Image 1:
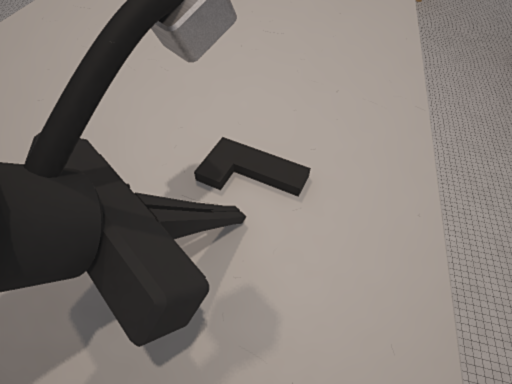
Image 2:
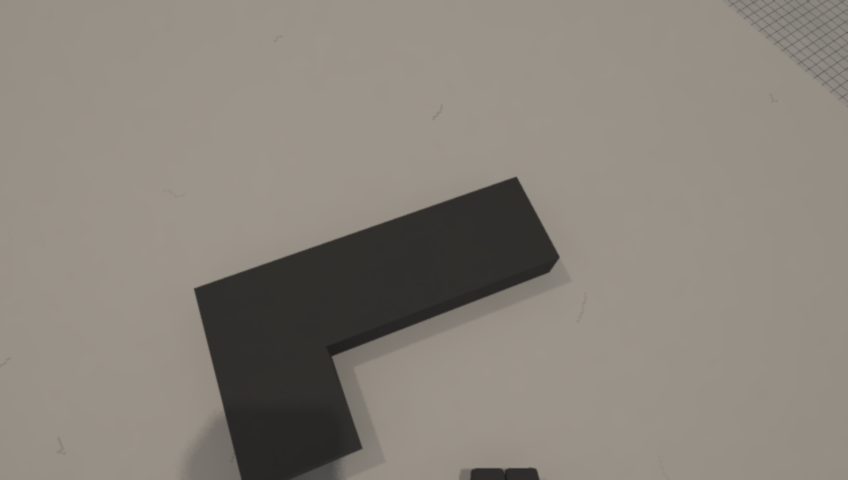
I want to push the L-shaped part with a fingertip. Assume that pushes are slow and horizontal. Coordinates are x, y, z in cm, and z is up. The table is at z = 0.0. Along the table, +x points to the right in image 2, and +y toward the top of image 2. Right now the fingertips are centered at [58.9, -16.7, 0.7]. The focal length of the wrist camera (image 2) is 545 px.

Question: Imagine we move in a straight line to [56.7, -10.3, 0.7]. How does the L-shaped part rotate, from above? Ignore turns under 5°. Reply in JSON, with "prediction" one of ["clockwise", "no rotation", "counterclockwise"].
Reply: {"prediction": "counterclockwise"}

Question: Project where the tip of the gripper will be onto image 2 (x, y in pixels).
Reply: [415, 244]

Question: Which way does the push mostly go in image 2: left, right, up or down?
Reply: up

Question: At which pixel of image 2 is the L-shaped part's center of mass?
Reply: [364, 307]
